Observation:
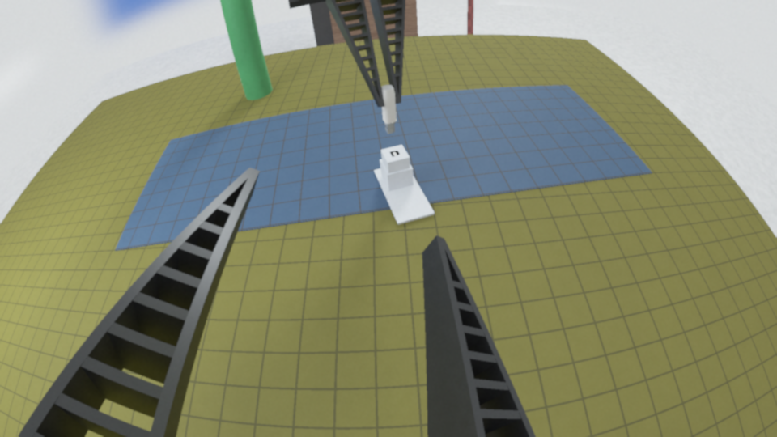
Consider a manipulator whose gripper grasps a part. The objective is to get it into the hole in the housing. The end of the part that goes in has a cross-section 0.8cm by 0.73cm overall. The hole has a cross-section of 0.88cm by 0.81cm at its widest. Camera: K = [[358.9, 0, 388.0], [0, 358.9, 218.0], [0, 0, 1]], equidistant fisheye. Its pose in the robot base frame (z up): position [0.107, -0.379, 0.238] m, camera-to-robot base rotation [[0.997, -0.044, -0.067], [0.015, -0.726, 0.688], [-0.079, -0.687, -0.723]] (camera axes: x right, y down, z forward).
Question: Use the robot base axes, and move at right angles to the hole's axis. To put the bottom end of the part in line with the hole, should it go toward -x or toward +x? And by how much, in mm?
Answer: +x, 2.9 mm
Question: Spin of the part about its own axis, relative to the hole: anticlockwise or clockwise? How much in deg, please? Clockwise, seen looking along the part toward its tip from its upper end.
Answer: Hard to tell from this view: probably between 6° clockwise and 42° anticlockwise. A closer look or another angle would help.
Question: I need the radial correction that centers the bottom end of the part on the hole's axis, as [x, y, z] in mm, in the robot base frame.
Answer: [2.9, -8.5, 0.0]
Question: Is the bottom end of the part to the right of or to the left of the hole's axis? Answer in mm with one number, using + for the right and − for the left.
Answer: -2.4
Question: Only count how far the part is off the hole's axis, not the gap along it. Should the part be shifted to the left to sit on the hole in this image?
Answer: No
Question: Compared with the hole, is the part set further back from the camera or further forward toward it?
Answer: Further back
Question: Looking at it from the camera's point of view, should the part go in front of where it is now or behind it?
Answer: front
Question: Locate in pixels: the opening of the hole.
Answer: (395, 153)
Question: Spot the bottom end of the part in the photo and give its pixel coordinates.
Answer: (390, 131)
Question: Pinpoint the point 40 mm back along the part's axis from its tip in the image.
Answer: (387, 93)
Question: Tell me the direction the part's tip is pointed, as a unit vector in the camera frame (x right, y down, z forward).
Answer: [0.06, 0.69, 0.72]
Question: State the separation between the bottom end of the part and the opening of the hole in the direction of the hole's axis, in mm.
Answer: 19.9 mm
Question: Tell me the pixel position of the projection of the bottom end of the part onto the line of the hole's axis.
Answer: (393, 136)
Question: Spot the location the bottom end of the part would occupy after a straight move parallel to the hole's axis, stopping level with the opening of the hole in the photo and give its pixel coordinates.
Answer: (392, 148)
